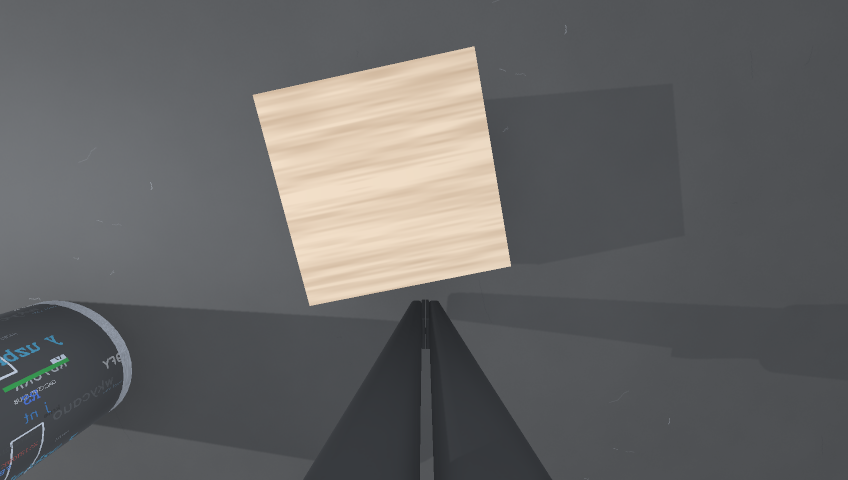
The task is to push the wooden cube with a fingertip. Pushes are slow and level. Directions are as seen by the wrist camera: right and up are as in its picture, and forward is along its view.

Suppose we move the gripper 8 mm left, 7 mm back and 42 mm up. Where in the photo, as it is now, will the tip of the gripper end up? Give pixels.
(408, 220)

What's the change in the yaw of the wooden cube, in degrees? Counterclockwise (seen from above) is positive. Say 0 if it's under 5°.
0

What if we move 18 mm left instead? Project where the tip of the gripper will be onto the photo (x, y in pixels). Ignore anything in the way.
(385, 312)
